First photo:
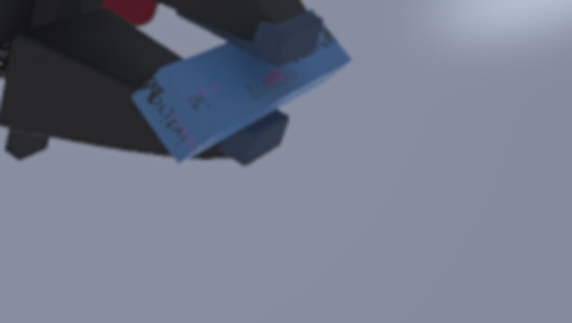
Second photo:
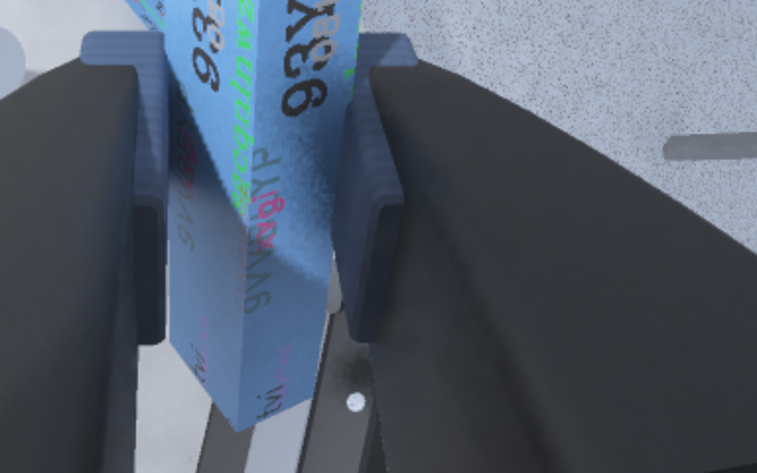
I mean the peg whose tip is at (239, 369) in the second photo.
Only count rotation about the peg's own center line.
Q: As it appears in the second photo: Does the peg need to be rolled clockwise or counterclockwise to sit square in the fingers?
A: Clockwise
